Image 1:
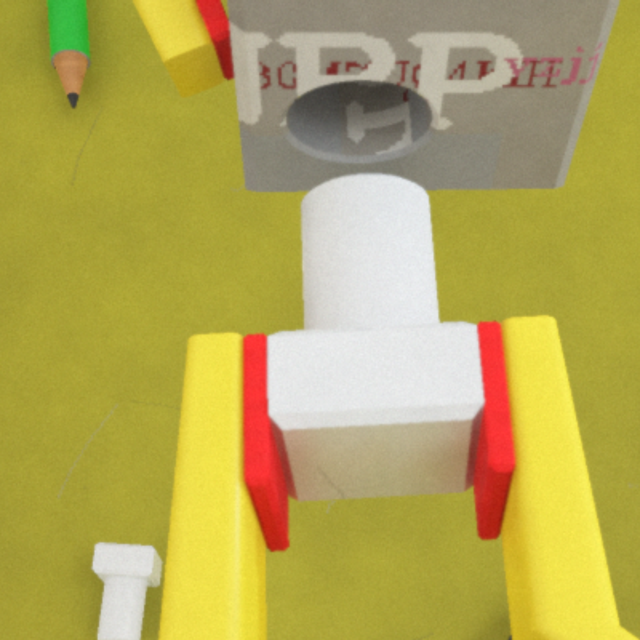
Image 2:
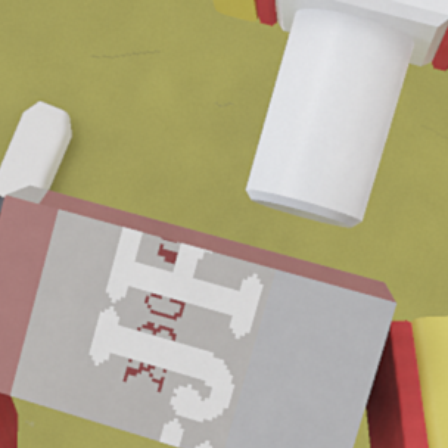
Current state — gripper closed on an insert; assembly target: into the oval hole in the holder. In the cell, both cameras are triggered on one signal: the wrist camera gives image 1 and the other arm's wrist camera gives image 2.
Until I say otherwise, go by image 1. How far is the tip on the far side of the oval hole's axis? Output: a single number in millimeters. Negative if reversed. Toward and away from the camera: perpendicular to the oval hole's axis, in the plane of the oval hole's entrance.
4.0

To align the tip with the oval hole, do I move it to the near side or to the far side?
near side

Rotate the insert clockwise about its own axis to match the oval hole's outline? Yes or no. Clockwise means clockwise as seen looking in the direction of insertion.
yes

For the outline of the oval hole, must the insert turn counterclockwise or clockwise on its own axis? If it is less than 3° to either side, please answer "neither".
clockwise

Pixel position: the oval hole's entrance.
[359, 123]

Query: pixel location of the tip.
[364, 197]

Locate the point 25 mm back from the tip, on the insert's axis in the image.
[377, 422]

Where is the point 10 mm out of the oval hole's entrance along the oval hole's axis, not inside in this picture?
[364, 206]

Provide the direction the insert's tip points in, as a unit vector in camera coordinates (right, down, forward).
[-0.05, -0.91, 0.41]

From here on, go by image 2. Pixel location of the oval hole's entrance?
[285, 265]

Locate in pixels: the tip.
[301, 213]

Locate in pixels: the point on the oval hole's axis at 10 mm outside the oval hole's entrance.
[312, 170]

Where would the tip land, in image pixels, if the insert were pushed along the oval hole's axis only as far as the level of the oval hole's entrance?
[285, 267]

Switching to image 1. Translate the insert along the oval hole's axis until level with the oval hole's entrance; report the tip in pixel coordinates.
[362, 150]
